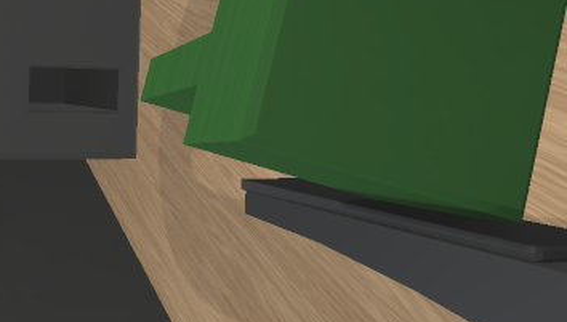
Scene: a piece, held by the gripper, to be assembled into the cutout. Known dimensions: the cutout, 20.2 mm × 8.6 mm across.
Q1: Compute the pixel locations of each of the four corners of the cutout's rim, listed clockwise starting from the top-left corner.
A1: (30, 67), (120, 69), (118, 111), (29, 110)
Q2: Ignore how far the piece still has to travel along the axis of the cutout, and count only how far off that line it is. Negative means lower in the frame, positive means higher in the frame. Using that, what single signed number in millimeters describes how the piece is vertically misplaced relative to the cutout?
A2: +1.0 mm
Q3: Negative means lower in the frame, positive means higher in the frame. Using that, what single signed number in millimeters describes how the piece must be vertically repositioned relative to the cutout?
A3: -1.0 mm
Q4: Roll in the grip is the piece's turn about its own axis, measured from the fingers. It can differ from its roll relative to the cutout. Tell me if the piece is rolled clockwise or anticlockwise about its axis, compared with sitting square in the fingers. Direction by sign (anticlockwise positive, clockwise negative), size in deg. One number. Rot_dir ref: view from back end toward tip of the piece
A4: -15
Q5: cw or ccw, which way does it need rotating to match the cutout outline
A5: ccw
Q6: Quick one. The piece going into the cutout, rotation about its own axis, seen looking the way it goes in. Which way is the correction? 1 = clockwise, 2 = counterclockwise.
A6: 2
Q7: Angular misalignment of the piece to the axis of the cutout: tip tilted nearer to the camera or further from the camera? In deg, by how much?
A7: 18° further
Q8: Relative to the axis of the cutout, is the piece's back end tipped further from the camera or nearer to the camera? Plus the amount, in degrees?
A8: 18° nearer
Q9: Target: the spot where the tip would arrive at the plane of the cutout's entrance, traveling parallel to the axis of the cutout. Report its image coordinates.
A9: (104, 87)
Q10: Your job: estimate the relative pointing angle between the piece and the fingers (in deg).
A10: 19
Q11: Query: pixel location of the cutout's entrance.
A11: (75, 89)
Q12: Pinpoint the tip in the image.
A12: (201, 95)
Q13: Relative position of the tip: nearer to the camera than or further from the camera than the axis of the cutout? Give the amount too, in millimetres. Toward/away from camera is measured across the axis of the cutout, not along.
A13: 6.6 mm further
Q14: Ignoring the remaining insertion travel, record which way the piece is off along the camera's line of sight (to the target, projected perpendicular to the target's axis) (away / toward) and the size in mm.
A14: Away, 6.6 mm
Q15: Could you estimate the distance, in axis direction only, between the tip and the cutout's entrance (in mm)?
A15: 31.7
